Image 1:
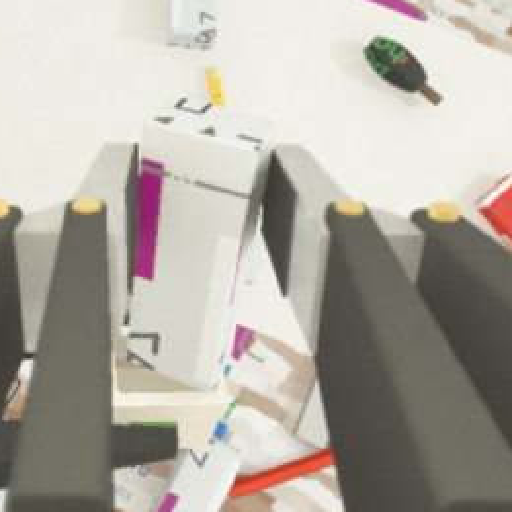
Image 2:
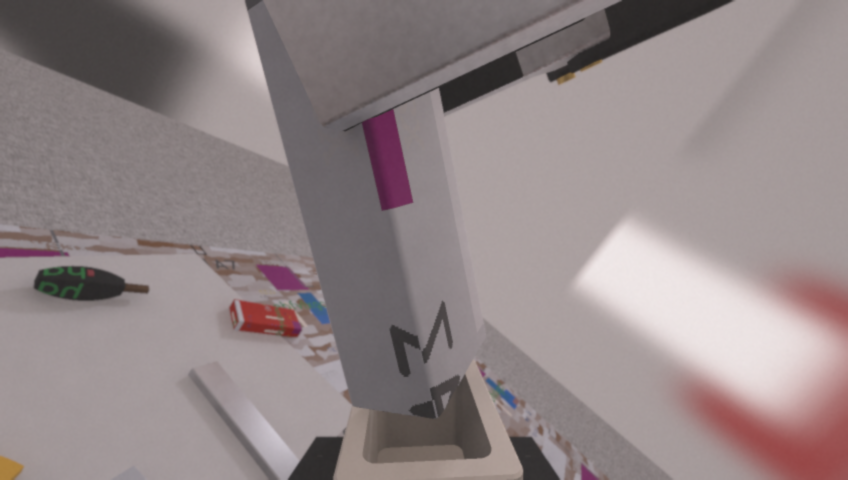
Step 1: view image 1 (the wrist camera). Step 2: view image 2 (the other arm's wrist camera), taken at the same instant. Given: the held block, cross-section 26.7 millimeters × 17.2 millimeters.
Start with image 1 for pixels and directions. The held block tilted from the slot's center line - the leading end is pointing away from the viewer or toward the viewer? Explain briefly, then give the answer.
If it were straight, the held block would be seen about 32° from end-on
It's seen about 43° from end-on
Its tail end leans 43 - 32 = 11° away from the viewer, so its leading end points toward the viewer
Final answer: toward
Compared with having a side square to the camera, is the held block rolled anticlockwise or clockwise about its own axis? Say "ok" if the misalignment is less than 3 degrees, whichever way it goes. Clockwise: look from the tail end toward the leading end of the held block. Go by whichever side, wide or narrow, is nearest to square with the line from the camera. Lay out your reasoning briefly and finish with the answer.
Across its leading end, its midline runs from x=139, y=342 to x=220, y=373
Square to the camera, that would run from x=136, y=350 to x=222, y=364
So it's rolled about 16° clockwise
Final answer: clockwise
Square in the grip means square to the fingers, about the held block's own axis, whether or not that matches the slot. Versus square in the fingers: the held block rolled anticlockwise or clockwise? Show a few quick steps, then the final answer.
Across its leading end, its midline runs from x=139, y=342 to x=220, y=373
Square in the fingers, that would run from x=135, y=354 to x=222, y=360
So it's rolled about 23° clockwise
Final answer: clockwise
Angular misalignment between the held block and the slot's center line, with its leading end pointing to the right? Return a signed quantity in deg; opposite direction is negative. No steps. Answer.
+5
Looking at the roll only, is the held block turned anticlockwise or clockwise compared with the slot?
clockwise
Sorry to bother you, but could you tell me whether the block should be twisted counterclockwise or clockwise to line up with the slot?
Counterclockwise
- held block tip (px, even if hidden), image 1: x=179, y=357
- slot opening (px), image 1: x=163, y=362
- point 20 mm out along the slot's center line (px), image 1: x=173, y=324
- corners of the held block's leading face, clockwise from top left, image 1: x=150, y=325, x=229, y=354, x=211, y=393, x=127, y=360
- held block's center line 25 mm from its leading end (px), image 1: x=188, y=293
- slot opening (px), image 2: x=423, y=401
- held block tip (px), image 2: x=426, y=368
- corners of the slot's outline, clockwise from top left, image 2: x=376, y=365, x=461, y=363, x=495, y=457, x=360, y=464
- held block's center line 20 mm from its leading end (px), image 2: x=404, y=270
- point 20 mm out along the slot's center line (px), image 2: x=422, y=295
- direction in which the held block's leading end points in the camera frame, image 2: [0.20, 0.97, 0.15]
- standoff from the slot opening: 4.4 mm
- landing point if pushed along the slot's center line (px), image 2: x=426, y=389
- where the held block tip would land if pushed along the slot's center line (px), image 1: x=177, y=365
